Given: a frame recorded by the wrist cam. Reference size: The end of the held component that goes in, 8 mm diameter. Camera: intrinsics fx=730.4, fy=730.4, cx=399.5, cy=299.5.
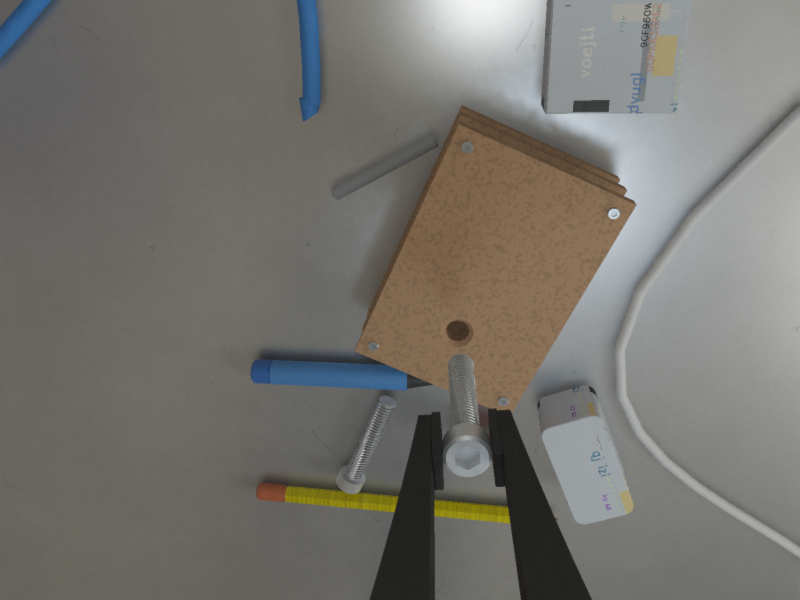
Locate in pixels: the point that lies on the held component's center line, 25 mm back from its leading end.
(463, 404)
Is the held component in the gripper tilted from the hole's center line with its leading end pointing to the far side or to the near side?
Far side
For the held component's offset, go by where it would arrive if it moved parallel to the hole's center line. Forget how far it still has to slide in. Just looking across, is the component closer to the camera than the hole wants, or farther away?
closer
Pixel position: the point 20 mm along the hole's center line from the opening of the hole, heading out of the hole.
(455, 359)
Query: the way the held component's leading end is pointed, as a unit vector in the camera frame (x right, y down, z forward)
[0.04, -0.38, 0.92]
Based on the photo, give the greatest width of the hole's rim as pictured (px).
23 px
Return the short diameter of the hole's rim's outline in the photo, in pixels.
21 px
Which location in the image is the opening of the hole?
(457, 333)
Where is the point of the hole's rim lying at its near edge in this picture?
(457, 322)
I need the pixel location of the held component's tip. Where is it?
(460, 363)
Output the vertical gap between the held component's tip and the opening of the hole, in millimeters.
37.4 mm
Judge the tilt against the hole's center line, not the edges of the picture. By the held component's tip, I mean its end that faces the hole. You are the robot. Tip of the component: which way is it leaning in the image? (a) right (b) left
b
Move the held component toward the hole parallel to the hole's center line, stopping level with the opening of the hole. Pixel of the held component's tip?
(463, 312)
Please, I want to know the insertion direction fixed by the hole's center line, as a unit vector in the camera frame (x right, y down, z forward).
[0.10, -0.41, 0.90]
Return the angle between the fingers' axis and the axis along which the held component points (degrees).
0 deg
